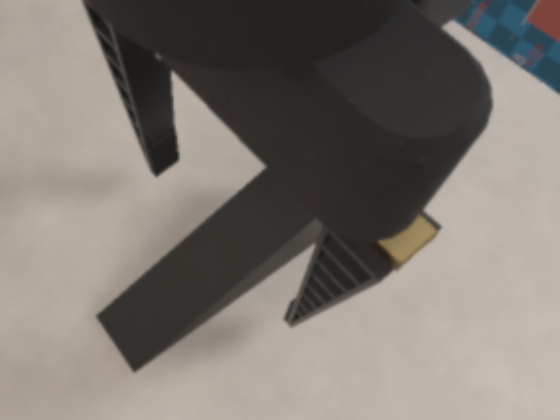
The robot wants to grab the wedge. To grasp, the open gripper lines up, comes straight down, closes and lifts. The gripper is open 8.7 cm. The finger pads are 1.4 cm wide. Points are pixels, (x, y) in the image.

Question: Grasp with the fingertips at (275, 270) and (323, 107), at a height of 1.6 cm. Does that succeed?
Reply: No
